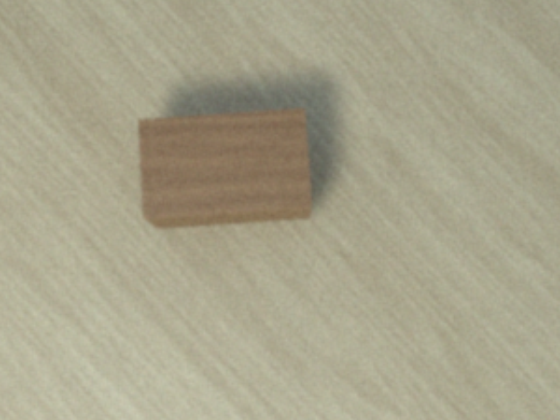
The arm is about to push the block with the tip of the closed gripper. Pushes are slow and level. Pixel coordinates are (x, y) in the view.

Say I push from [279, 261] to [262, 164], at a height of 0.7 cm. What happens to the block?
It slides, and turns counterclockwise by about 45° (seen from above).

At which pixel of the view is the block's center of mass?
[228, 171]

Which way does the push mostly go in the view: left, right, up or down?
up
